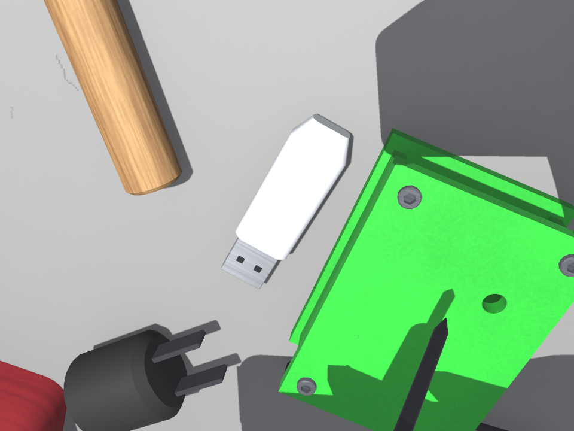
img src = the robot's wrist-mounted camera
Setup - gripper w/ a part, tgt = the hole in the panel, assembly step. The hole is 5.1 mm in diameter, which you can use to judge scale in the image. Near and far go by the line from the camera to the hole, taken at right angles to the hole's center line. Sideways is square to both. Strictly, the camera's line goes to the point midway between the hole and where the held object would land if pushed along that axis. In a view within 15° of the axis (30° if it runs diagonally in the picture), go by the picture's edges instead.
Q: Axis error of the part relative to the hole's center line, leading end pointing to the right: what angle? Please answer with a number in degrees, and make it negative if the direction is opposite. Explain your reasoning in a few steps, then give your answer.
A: Leading end at (445, 318)
20 mm back along its center line: (415, 398)
If it were straight, that would be at (461, 396)
The difference has a component of 45.8 px to the left
At about 6.57 px/mm, that's 45.8 / 6.57 = 7.0 mm
Its back end leans asin(7.0 / 20) = 20° that way, so its leading end points to the right
=> 20
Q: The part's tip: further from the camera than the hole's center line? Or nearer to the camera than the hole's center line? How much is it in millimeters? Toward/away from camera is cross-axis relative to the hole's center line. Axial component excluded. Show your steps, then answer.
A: Leading end at (445, 318), hole at (494, 304)
Gap along the axis ≈ 19.8 mm
Pushed straight in, it lands at (435, 264)
Its miss has a component of 51.3 px nearer to the camera
Scale that way ≈ 3.96 px/mm
Offset = 51.3 / 3.96 = 13.0 mm
=> 13.0 mm nearer
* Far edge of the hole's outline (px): (497, 313)
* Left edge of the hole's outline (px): (482, 306)
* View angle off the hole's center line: 35°
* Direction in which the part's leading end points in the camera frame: [0.46, -0.48, 0.75]
